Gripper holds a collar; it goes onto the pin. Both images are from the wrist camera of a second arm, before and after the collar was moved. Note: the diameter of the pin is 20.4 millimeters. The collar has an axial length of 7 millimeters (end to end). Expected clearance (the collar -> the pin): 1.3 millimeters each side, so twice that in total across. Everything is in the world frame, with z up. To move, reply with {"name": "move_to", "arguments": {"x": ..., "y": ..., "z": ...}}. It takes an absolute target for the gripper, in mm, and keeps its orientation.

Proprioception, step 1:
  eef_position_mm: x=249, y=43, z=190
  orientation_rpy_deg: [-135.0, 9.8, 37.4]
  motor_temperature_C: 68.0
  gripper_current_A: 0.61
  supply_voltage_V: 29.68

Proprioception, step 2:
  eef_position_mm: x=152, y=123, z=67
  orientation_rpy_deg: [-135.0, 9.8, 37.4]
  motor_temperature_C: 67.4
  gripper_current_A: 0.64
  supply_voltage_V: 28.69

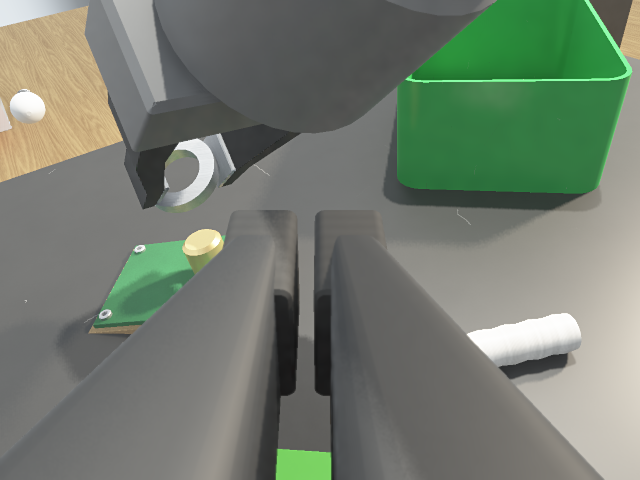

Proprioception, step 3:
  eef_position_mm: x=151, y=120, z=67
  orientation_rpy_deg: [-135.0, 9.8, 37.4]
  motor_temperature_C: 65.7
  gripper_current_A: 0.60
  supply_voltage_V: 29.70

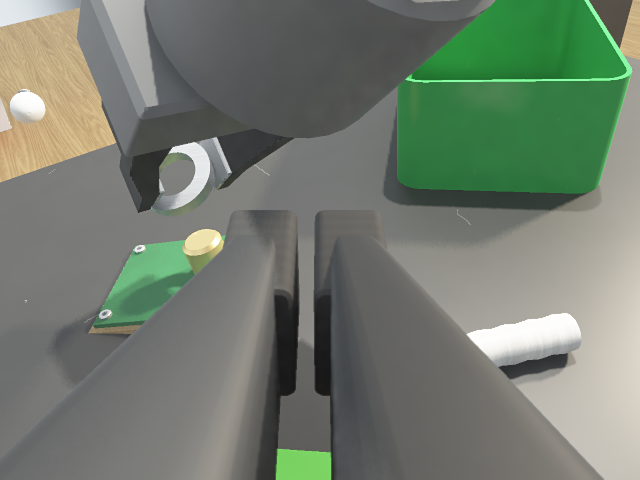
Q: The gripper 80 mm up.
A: {"name": "move_to", "arguments": {"x": 151, "y": 120, "z": 147}}
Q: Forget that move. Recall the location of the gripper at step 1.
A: x=249, y=43, z=190
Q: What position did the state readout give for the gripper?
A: x=151, y=120, z=67
